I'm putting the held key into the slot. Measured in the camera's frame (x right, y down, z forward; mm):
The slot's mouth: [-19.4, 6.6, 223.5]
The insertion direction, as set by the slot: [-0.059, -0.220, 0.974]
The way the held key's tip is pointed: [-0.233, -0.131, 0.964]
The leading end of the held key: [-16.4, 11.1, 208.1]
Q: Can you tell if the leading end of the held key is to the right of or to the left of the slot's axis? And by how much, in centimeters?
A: Right, 0.20 cm
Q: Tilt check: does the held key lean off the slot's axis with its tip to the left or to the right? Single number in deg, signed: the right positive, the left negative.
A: -10.1
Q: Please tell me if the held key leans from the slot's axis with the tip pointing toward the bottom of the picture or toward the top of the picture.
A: Down
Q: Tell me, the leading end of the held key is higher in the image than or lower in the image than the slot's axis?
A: Lower
